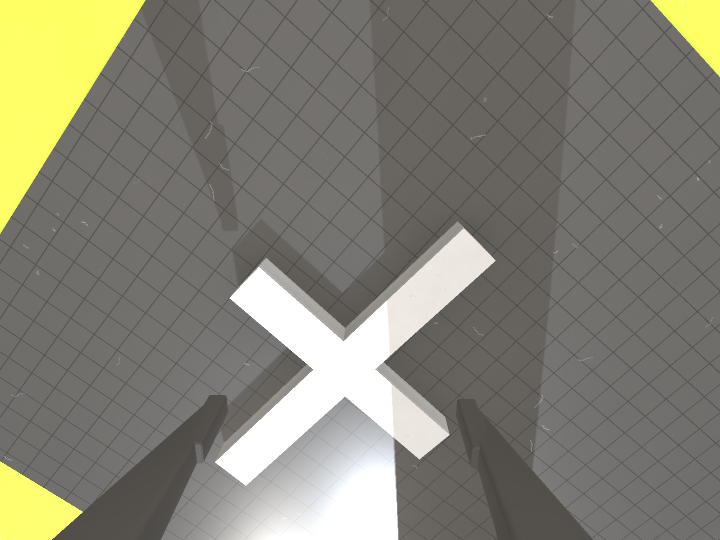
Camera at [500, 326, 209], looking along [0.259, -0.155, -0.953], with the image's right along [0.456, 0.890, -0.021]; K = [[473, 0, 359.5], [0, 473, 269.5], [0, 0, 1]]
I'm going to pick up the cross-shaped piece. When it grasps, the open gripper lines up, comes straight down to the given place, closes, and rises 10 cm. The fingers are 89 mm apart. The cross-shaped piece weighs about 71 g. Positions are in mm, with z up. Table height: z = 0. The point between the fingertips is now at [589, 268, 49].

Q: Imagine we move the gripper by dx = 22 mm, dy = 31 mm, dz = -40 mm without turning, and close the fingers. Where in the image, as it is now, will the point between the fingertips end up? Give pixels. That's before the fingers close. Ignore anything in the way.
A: [425, 366]

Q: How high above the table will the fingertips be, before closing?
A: 9 mm

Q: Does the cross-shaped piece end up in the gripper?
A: No

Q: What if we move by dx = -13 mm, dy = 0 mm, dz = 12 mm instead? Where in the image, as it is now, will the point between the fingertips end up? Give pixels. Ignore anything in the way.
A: [322, 396]

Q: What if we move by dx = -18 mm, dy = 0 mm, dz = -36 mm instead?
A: [327, 329]

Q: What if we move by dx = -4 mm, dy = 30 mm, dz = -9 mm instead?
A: [405, 356]

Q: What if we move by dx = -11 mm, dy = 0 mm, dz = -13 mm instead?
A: [331, 366]

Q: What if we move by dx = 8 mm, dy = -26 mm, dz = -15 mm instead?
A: [299, 423]

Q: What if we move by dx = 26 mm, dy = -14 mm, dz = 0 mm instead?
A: [339, 468]
